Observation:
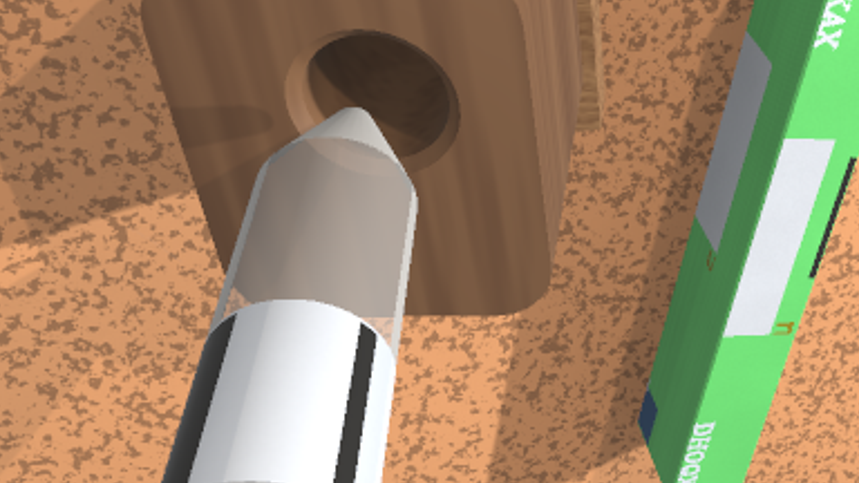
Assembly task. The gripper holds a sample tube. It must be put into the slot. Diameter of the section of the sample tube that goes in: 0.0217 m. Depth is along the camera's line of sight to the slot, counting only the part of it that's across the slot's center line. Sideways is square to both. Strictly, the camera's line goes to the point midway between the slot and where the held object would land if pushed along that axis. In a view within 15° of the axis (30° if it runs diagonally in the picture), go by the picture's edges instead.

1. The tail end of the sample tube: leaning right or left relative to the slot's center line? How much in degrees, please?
right, 6°
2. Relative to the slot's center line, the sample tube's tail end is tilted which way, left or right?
right
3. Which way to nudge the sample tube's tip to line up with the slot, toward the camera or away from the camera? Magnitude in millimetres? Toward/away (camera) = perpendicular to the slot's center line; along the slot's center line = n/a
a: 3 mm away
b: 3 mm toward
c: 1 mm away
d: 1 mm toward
d
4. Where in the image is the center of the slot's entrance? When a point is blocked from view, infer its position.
[373, 106]
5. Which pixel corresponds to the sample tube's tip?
[354, 121]
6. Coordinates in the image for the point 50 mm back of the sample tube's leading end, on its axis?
[302, 360]
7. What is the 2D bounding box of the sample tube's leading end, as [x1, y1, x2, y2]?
[335, 106, 372, 136]
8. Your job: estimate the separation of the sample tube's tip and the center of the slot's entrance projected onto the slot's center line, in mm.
4 mm
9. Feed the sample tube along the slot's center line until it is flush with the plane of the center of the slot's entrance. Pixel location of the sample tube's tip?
[360, 108]
